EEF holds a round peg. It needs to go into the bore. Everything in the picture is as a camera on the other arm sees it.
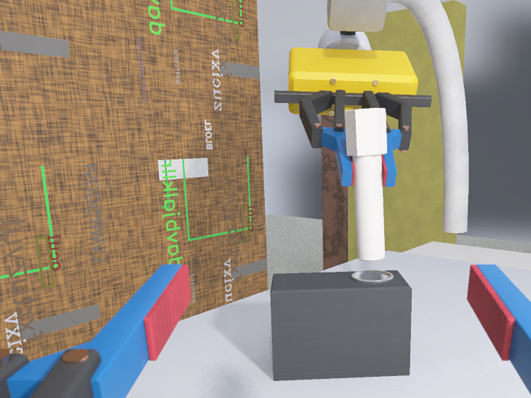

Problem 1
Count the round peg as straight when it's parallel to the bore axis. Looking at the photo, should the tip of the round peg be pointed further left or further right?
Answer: It should be pointed further left.
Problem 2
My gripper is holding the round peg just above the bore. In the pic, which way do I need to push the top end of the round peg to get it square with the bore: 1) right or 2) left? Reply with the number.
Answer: 1
